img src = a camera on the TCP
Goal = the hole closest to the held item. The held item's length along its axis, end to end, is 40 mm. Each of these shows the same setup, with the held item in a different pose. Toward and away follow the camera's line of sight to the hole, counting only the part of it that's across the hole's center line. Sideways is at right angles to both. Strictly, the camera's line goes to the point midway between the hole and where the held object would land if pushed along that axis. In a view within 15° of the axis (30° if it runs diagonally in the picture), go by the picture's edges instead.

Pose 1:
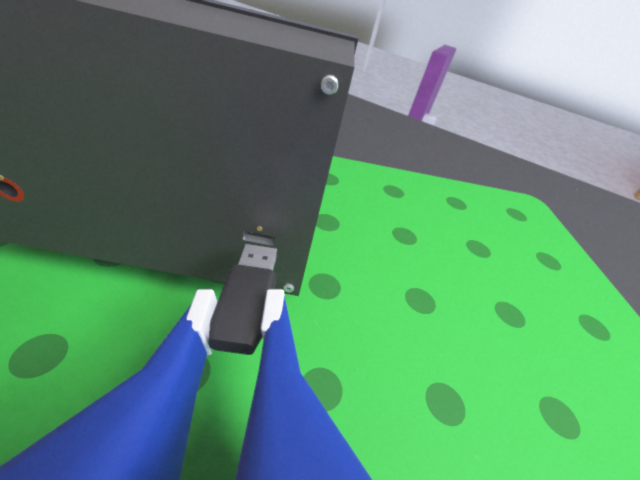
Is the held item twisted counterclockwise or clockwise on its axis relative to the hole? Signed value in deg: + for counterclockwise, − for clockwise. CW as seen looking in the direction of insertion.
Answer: +3
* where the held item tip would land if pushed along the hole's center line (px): (264, 239)

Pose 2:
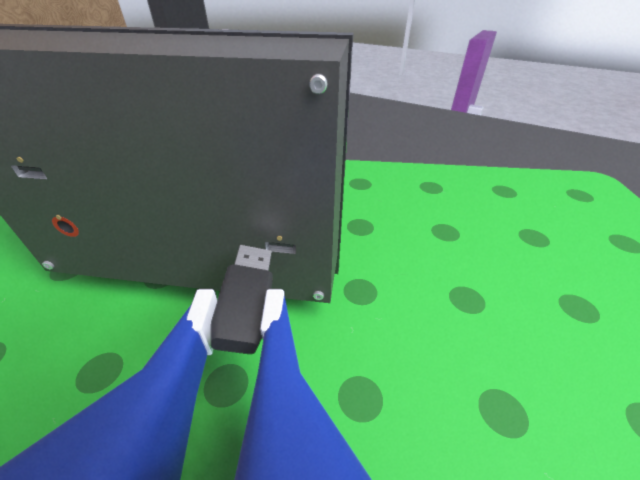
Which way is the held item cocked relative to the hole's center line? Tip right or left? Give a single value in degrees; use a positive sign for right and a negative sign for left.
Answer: -8
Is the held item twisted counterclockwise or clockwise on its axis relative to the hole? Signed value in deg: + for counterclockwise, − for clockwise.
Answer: -15
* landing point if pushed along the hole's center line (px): (259, 241)

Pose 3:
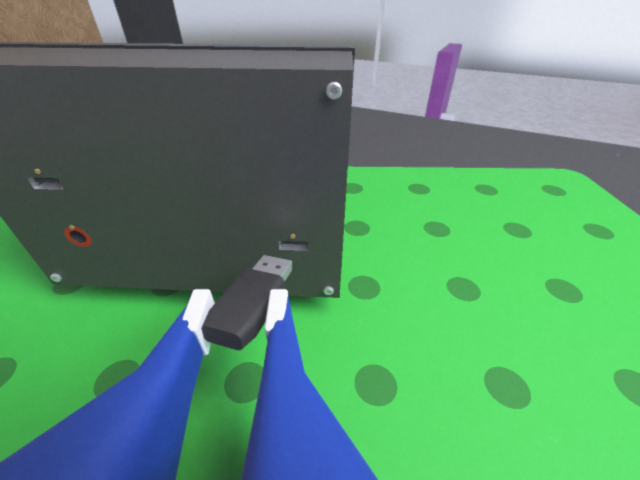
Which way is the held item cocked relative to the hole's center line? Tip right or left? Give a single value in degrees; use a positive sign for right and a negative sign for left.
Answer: +15
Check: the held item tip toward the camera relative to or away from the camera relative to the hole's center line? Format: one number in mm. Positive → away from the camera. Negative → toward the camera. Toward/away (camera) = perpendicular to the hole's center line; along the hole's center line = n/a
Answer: -0.9
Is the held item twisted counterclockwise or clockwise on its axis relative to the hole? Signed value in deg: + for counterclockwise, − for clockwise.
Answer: 0
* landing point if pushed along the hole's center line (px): (282, 241)

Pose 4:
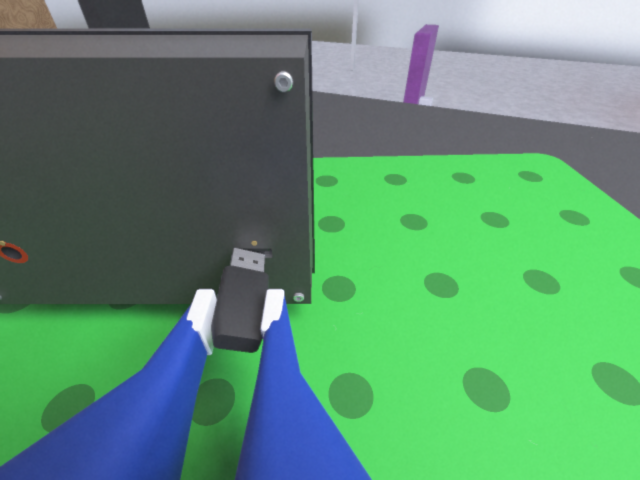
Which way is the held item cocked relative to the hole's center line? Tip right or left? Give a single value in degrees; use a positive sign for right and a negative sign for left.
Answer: -4
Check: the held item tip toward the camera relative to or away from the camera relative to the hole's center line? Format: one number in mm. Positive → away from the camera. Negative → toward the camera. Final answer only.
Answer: +1.3
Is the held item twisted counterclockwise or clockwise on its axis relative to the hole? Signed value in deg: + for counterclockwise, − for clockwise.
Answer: -22
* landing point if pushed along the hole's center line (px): (248, 253)

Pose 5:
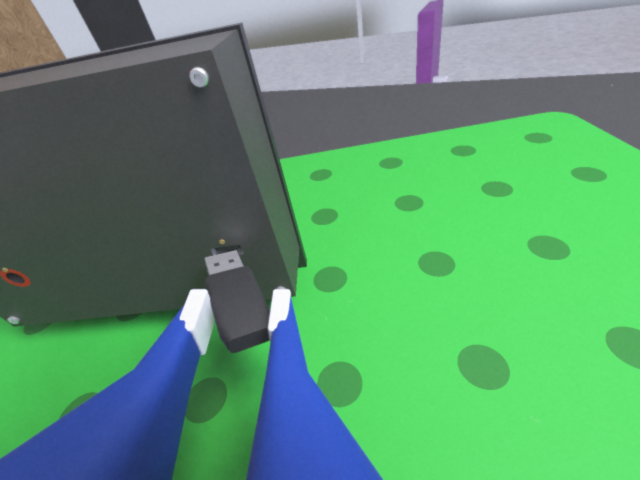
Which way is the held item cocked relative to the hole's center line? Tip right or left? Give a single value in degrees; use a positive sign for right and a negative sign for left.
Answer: -23
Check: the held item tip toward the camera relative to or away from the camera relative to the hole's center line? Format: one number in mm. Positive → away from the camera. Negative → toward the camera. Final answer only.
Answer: -1.0
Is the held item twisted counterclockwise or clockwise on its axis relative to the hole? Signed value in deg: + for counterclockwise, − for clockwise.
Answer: -14
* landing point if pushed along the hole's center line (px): (224, 248)
